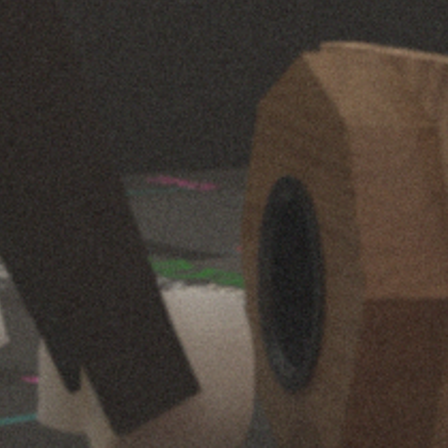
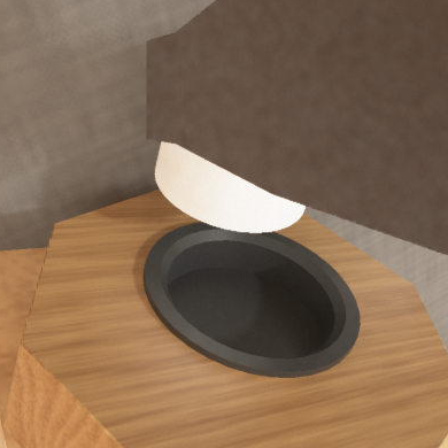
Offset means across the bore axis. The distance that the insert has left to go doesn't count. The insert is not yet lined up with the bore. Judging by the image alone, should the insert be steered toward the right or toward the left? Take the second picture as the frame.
Toward the right
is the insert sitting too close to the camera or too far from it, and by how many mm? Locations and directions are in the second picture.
too far from the camera, 17.1 mm
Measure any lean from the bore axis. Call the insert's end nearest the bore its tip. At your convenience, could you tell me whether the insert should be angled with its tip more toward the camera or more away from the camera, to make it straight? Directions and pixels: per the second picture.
Toward
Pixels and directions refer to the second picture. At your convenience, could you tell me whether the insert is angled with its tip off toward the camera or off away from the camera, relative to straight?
Away
